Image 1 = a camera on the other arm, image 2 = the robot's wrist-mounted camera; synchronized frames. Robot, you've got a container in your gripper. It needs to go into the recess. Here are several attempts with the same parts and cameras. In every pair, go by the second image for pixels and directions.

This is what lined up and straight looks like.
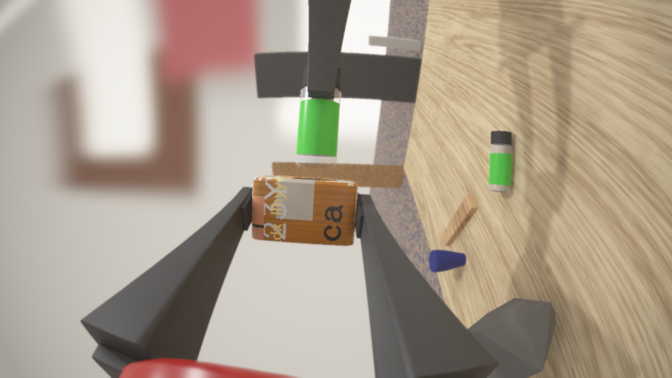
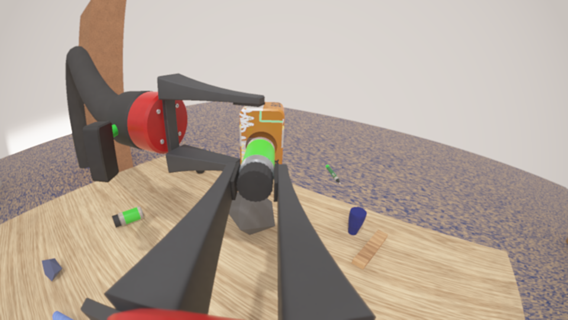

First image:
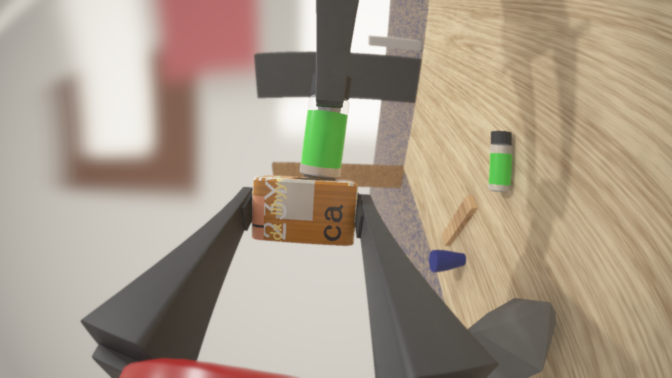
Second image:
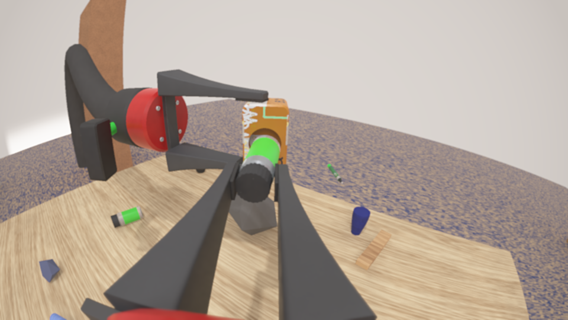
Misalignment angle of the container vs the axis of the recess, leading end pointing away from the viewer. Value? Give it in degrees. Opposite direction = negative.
-4
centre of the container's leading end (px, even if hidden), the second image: [266, 147]

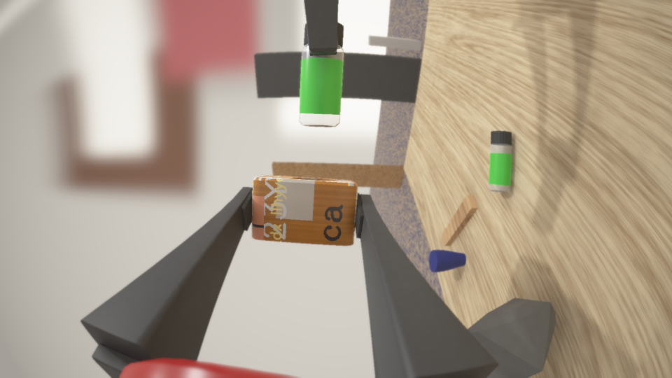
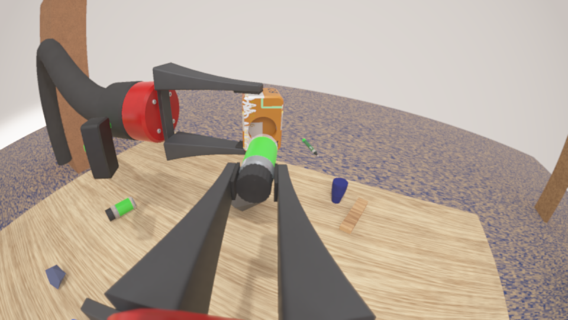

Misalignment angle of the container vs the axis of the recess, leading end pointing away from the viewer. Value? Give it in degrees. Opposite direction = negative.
4
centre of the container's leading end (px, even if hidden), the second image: [263, 146]

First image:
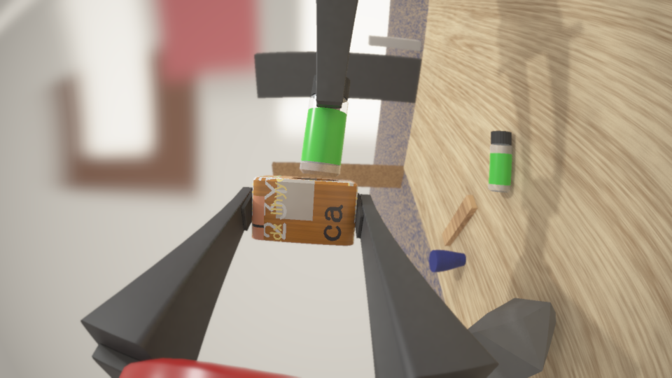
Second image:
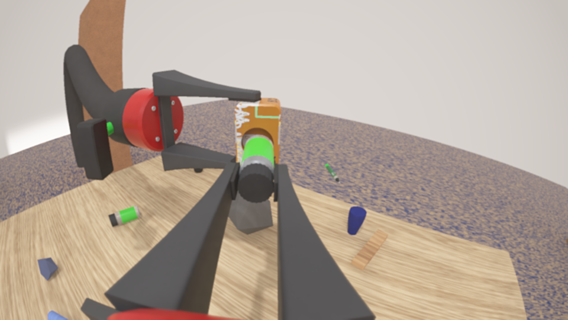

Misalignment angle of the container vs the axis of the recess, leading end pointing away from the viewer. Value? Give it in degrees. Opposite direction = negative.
-3
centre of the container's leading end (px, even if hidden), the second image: [259, 146]
